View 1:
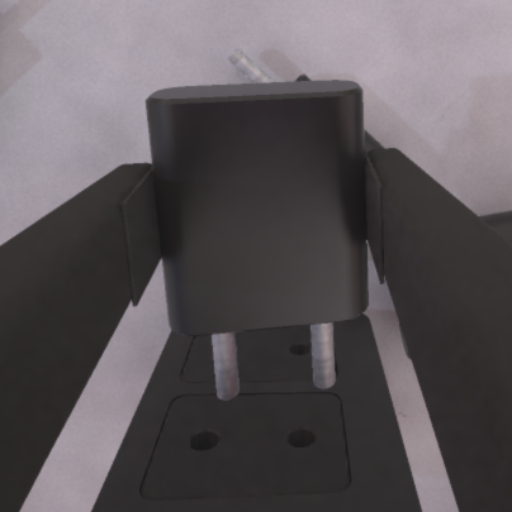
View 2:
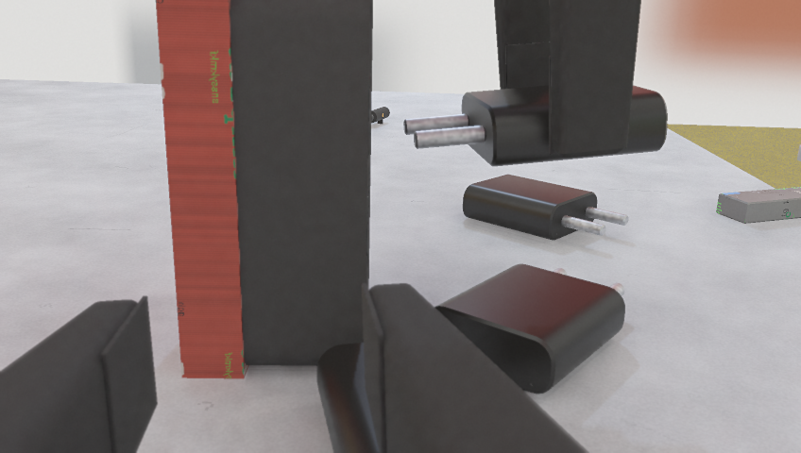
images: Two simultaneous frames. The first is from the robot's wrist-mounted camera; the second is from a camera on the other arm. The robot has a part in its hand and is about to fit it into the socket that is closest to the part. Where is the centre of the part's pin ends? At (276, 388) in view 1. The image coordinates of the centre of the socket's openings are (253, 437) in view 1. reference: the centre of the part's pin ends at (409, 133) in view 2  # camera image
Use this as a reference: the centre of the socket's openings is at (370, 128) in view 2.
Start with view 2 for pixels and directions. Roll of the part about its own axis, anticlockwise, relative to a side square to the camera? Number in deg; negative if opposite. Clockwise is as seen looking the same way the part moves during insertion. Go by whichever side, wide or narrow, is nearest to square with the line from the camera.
+10.9

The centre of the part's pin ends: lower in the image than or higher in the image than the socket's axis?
lower

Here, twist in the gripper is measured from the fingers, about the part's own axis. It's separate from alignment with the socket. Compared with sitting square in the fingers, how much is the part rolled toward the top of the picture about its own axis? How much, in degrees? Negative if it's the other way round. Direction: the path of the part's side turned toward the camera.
0.0

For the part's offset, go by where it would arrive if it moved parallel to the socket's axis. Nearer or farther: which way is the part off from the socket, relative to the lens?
Nearer

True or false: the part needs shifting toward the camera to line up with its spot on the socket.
False

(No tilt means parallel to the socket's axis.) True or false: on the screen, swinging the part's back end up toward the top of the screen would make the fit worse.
True

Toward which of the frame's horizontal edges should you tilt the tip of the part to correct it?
Toward the top edge

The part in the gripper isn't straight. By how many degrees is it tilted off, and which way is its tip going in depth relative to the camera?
5.0°, tip toward the camera

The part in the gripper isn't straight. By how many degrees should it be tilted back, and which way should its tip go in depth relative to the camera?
5.0°, tip away from the camera

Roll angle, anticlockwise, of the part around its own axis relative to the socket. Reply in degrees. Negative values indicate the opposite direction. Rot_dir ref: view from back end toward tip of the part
+0.1
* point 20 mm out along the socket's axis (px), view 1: (258, 342)
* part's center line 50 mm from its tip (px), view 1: (261, 148)
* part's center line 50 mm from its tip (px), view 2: (595, 116)
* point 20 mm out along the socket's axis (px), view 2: (445, 130)
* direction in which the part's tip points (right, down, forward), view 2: [-0.99, 0.10, -0.10]
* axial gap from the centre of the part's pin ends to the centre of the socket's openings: 10.2 mm
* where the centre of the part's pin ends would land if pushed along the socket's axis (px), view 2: (369, 132)
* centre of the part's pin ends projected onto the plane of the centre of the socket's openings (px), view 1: (274, 436)

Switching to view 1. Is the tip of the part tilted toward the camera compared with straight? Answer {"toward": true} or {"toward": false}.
{"toward": false}

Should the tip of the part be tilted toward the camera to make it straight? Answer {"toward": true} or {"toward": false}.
{"toward": true}
